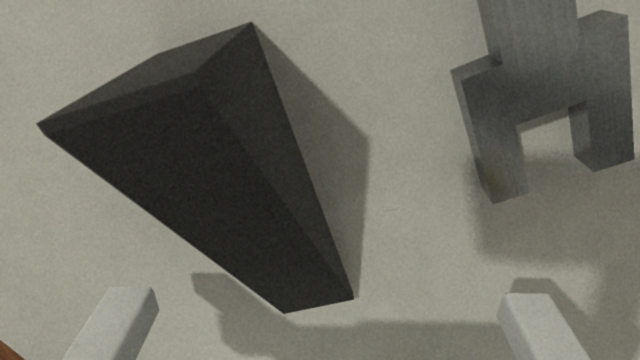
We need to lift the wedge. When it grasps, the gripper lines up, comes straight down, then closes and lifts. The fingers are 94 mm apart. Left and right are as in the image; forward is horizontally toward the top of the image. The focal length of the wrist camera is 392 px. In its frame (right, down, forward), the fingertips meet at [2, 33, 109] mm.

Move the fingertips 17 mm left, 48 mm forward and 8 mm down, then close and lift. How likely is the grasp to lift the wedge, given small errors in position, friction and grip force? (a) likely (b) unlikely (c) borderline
a

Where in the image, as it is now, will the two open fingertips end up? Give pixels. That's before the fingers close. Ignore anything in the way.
[60, 126] and [459, 129]

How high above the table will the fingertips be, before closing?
13 mm
